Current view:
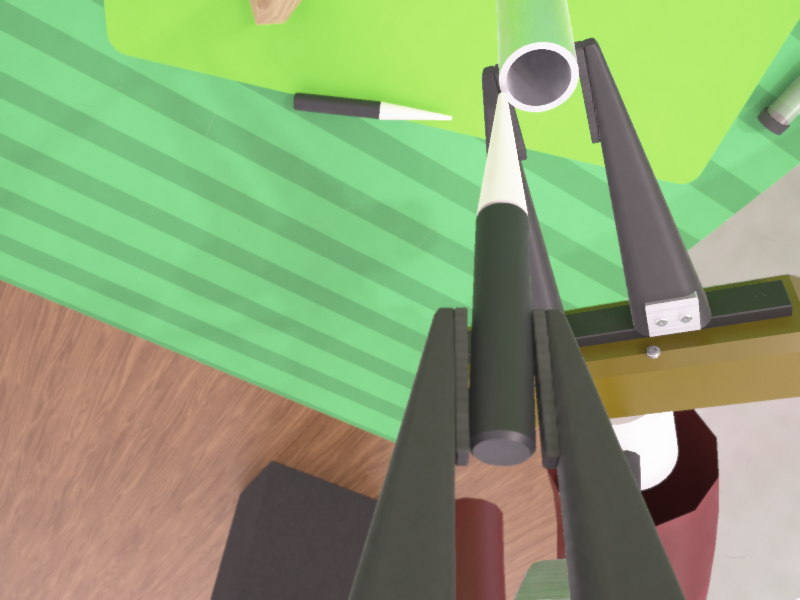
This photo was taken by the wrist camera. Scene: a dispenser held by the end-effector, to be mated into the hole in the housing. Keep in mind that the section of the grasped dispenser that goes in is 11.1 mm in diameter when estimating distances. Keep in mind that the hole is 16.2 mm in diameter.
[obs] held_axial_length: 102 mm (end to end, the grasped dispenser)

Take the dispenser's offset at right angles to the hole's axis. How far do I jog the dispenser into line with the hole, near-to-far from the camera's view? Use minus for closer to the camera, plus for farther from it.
-3 mm
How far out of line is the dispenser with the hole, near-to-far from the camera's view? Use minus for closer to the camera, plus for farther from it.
+3 mm
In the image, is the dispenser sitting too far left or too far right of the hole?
Left
